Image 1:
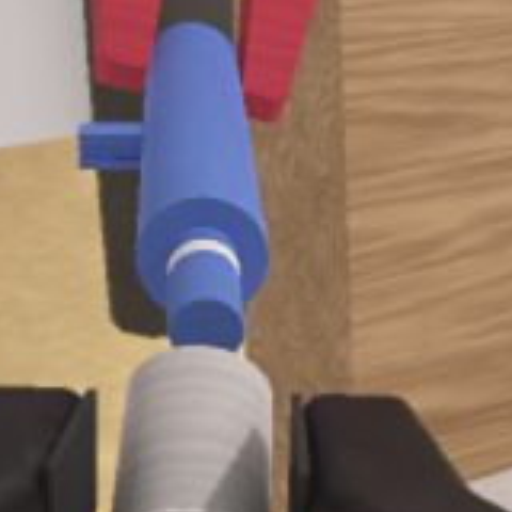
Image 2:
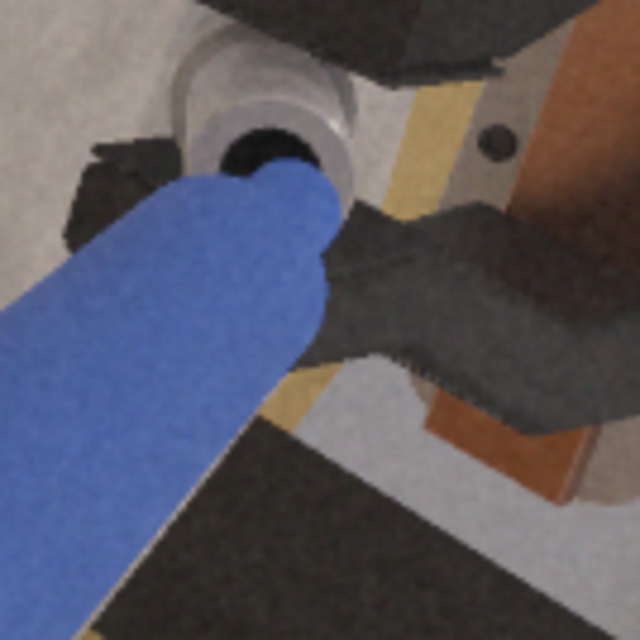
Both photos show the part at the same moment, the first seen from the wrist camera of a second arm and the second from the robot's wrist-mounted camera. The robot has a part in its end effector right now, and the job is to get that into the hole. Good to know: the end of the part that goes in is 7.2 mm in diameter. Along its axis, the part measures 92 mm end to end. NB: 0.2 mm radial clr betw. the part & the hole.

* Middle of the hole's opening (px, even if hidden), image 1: (199, 395)
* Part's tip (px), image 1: (206, 332)
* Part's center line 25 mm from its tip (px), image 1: (201, 231)
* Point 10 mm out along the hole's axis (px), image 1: (204, 318)
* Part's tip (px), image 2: (293, 206)
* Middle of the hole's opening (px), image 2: (270, 176)
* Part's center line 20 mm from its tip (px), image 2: (208, 288)
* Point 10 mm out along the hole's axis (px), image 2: (275, 219)
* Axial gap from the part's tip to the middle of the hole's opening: 6.7 mm
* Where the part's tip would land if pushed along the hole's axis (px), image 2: (289, 178)
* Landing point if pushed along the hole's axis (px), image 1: (203, 384)
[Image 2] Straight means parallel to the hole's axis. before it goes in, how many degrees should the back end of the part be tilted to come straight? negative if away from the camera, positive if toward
-4°
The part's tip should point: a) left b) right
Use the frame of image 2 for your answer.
a
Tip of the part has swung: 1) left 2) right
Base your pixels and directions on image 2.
2
